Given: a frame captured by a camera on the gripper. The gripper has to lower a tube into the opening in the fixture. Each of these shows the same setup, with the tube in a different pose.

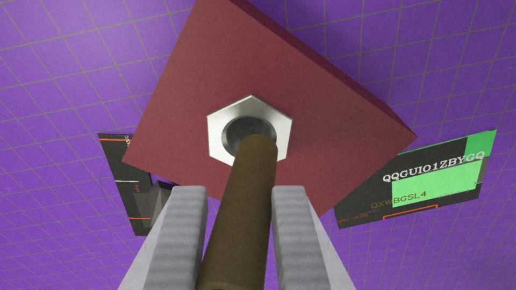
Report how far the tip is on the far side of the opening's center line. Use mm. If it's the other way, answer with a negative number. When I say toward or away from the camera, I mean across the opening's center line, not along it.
+4

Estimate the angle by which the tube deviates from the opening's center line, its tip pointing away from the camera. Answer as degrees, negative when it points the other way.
0

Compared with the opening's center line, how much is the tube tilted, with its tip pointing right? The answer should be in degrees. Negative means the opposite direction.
+9
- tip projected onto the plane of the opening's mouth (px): [257, 146]

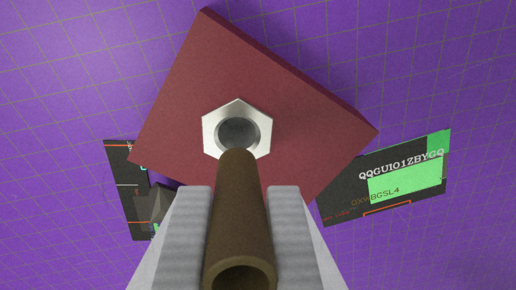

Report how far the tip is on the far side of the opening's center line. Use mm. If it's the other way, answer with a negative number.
+2

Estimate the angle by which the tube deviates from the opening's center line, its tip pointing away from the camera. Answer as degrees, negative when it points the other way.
+10

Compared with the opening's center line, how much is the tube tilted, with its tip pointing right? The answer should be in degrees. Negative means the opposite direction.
0
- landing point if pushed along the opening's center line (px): [237, 140]

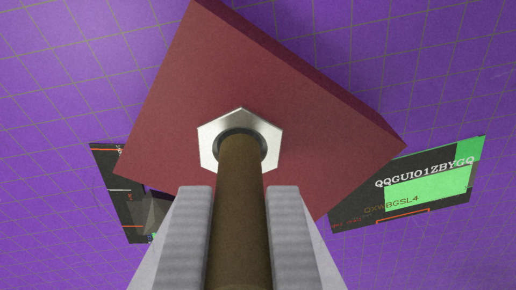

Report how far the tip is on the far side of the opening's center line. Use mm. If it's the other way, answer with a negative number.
0

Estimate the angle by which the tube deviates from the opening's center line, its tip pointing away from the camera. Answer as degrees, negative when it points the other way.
0

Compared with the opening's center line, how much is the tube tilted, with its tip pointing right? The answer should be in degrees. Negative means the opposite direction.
0
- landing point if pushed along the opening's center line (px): [240, 149]

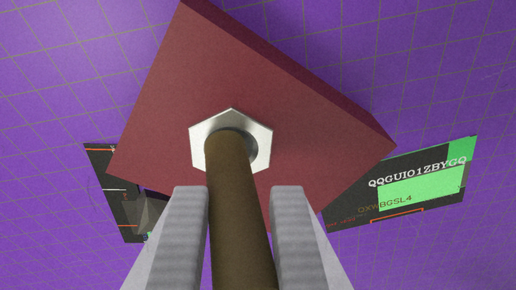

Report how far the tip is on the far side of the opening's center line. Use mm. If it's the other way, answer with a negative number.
-2

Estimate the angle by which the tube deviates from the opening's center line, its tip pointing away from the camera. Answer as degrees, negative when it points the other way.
-3

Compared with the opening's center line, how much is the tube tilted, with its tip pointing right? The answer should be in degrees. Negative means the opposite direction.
-9
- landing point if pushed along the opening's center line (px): [225, 144]

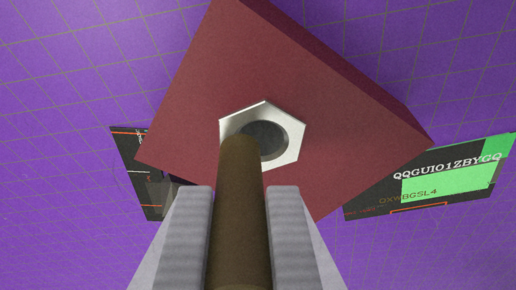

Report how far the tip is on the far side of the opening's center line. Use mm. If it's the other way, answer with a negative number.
+3

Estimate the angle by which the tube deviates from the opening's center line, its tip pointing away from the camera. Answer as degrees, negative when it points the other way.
+5

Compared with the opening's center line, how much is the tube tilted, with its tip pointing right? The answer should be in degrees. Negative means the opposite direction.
-3
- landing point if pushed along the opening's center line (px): [240, 148]

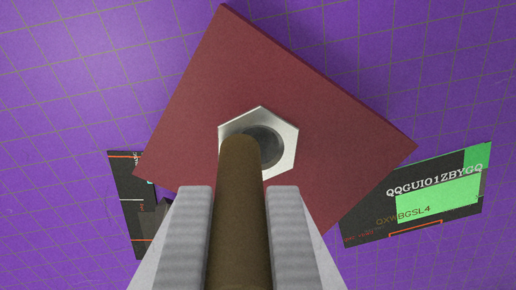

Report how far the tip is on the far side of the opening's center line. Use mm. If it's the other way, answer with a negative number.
-2

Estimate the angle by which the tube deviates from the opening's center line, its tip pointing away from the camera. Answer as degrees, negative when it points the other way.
-7

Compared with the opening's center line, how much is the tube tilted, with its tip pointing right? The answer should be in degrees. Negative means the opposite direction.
0
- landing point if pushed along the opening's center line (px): [240, 146]

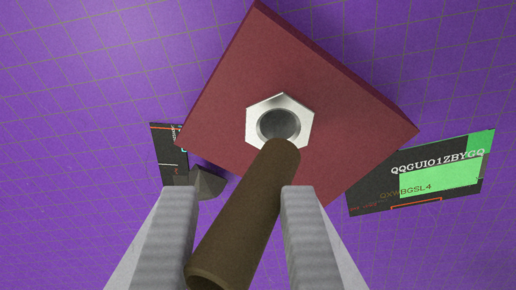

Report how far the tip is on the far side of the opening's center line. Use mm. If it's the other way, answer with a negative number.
-4

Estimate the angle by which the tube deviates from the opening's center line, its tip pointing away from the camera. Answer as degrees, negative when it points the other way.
+4

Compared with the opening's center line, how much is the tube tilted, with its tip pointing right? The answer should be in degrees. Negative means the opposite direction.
+20
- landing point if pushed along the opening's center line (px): [278, 120]

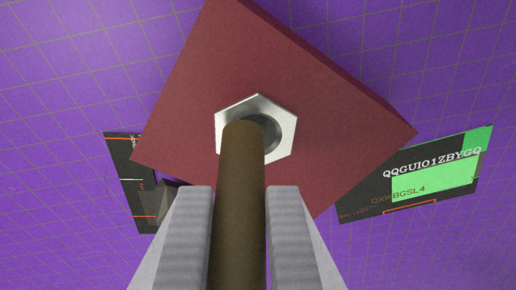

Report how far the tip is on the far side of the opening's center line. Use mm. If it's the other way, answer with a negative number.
-5

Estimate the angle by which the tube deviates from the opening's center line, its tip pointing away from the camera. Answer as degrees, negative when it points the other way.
-17

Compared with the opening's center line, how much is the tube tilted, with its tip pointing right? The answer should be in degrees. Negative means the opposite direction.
+3
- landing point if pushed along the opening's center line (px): [243, 126]
